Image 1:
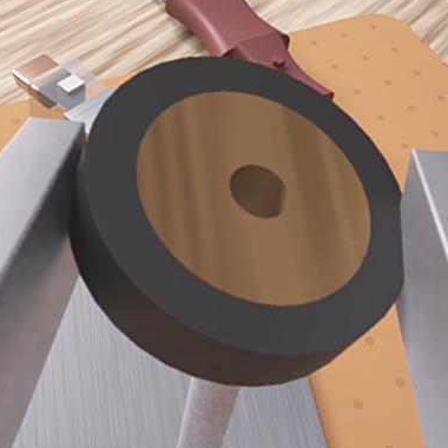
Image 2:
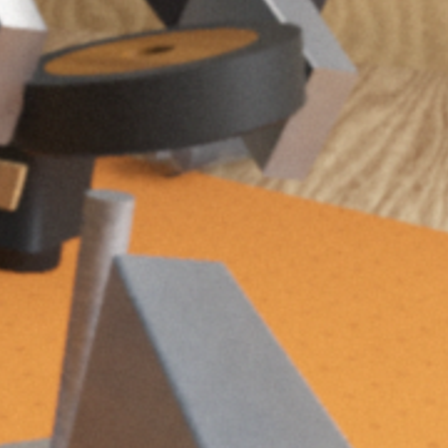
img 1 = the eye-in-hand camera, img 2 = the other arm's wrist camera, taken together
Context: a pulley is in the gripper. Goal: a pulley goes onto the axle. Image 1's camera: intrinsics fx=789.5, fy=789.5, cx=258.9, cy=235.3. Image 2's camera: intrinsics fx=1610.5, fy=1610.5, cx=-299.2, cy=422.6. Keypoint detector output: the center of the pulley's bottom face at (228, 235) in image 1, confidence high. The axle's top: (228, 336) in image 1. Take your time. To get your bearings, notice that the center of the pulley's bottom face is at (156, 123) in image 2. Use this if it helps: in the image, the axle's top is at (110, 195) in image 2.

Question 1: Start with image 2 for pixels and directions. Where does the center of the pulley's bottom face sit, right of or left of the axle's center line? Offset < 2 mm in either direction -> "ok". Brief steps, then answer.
Lower end at (156, 123), axle at (110, 195)
Gap along the axis ≈ 14.7 mm
Pushed straight on, it lands at (142, 207)
Its miss has a component of 33.7 px right
Scale that way ≈ 5.85 px/mm
Offset = 33.7 / 5.85 = 5.8 mm
So: right

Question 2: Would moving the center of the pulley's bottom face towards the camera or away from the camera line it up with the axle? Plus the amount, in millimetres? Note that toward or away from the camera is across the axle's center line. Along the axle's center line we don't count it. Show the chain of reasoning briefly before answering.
Image 2: lower end at (156, 123), axle at (110, 195)
Image 1: lower end at (228, 235), axle at (228, 336)
Let g be the gap along the axis, d the offset away from image 2's camera, and s the offset to the right in image 2
s ≈ 5.8 mm
In image 2 it looks 12.8 mm out along the axis: 0.97 g + 0.22 d = 12.8
In image 1 it looks 14.6 mm out along the axis: 0.52 g - 0.82 d + 0.22 s = 14.6
Solving: g = 14.8 mm, d = -6.9 mm
So: away, 6.9 mm

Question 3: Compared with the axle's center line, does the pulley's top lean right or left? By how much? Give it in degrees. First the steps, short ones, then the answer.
Lower end at (156, 123)
10 mm back along its center line: (150, 64)
If it were straight, that would be at (165, 64)
The difference has a component of 14.8 px left
At about 6.14 px/mm, that's 14.8 / 6.14 = 2.4 mm
Its top leans asin(2.4 / 10) = 14° that way, so its lower end points right
So: left, 14°
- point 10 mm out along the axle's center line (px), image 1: (237, 301)
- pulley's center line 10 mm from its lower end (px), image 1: (253, 199)
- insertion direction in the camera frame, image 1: [-0.16, 0.61, 0.78]
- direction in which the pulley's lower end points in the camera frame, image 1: [-0.38, 0.50, 0.78]
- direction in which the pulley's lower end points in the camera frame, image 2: [0.19, 0.93, 0.32]
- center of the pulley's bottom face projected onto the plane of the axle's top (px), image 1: (216, 289)

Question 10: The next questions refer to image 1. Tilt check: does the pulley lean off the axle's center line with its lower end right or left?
left

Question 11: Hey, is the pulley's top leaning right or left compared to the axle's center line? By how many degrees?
right, 14°

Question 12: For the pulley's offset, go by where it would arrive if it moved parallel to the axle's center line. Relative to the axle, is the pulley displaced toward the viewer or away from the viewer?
Away from the viewer

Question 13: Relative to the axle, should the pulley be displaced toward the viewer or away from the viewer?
Toward the viewer
